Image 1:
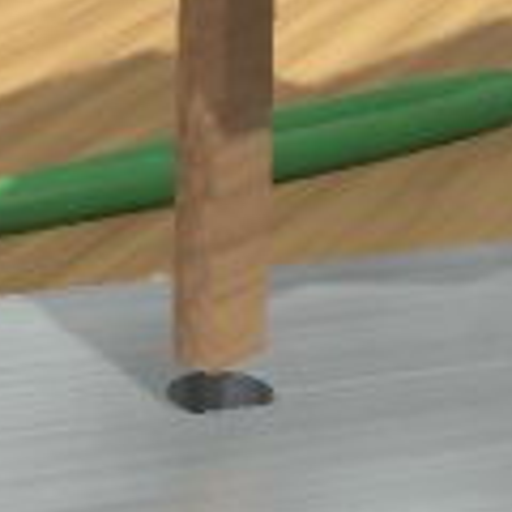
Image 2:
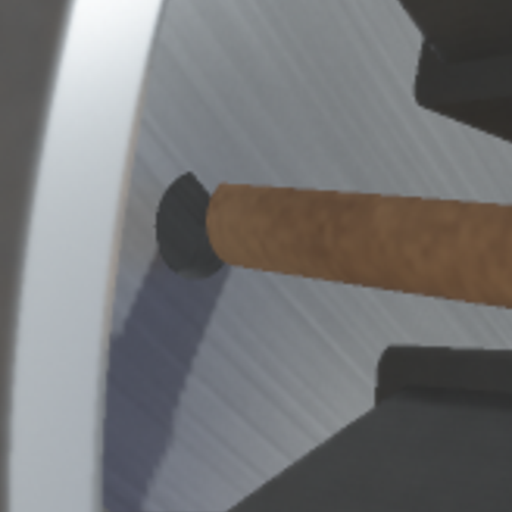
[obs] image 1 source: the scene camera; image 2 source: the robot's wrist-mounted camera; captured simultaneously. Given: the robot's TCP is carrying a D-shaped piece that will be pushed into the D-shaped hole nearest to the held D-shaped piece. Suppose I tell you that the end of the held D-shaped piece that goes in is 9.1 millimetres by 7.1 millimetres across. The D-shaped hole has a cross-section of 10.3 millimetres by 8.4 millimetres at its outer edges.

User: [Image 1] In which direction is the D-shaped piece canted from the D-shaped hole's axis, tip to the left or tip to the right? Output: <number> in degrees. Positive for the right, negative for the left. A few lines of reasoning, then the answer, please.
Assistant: Tip at [220, 354]
30 mm back along its center line: [227, 45]
If it were straight, that would be at [242, 49]
The difference has a component of 15.7 px to the left
At about 10.92 px/mm, that's 15.7 / 10.92 = 1.4 mm
Its tail end leans asin(1.4 / 30) = 3° that way, so its tip points to the right
=> 3

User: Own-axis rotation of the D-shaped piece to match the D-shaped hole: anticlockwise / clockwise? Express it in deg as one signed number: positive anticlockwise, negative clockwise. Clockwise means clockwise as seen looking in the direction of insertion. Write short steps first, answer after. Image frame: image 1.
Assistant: Across its tip, its midline runs from [190, 344] to [250, 363]
Matched to the D-shaped hole, that would run from [206, 340] to [235, 368]
So it's rolled about 30° anticlockwise
=> -30

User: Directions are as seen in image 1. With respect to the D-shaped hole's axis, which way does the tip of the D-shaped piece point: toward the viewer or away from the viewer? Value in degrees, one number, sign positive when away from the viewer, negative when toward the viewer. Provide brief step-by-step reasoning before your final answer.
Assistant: If it were straight, the D-shaped piece would be seen about 65° from end-on
It's seen about 67° from end-on
Its tail end leans 67 - 65 = 2° away from the viewer, so its tip points toward the viewer
=> -2

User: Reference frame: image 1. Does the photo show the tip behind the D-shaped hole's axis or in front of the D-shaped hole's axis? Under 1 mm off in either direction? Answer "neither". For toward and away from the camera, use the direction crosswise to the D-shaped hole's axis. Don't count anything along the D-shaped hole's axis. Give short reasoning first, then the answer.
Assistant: Image 1: tip at [220, 354], D-shaped hole at [221, 394]
Image 2: tip at [243, 218], D-shaped hole at [197, 225]
Let g be the gap along the axis, d the offset away from image 1's camera, and s the offset to the right in image 1
s ≈ -0.4 mm
In image 1 it looks 3.7 mm out along the axis: 0.9 g + 0.43 d = 3.7
In image 2 it looks 4.7 mm out along the axis: 0.55 g - 0.75 d - 0.36 s = 4.7
Solving: g = 5.2 mm, d = -2.3 mm
=> in front
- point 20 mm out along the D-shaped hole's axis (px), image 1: [235, 196]
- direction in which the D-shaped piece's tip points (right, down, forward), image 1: [-0.03, 0.98, 0.19]
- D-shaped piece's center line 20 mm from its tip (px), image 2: [377, 232]
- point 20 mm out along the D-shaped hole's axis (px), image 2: [321, 226]
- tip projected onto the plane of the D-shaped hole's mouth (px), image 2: [215, 218]
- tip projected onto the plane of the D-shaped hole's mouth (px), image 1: [216, 404]

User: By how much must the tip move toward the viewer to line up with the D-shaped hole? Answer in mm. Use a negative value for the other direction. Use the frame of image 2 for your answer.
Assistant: 2.2

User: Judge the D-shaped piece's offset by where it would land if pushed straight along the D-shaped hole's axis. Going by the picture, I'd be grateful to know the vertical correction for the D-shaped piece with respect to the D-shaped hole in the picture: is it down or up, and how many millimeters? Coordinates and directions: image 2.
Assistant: Down, 0.7 mm

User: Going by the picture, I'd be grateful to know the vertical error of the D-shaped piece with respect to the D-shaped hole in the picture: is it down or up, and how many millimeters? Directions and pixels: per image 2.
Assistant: Up, 0.7 mm
